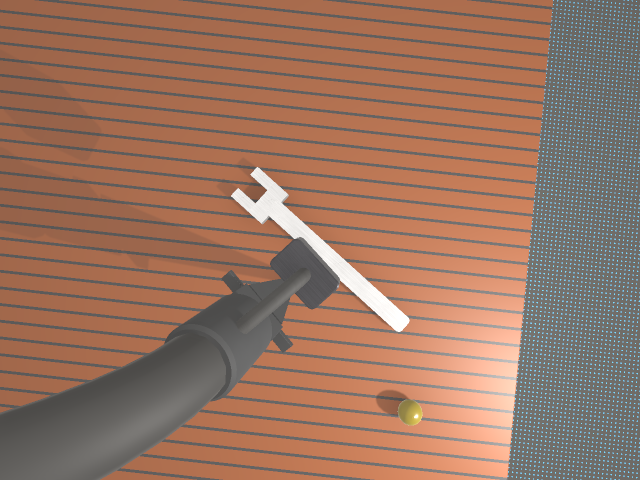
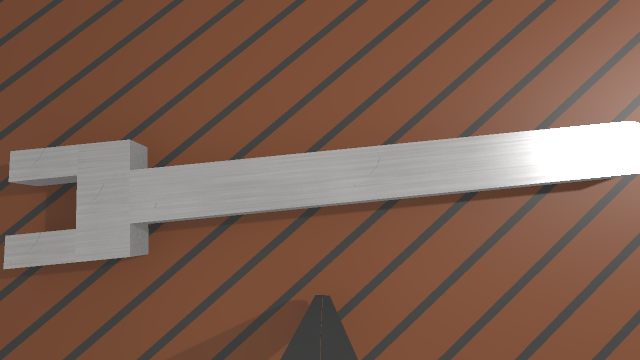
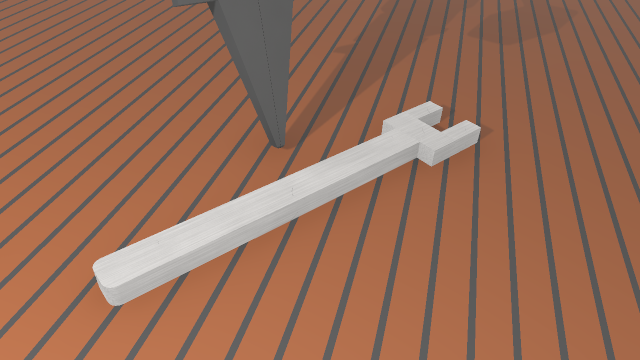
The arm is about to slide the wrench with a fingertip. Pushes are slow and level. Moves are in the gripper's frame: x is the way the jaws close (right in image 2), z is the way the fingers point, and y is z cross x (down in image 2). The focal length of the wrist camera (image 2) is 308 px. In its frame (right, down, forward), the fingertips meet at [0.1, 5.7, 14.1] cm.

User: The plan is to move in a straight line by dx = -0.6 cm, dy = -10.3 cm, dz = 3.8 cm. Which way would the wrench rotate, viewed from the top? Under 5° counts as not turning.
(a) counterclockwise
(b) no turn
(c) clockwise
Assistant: a
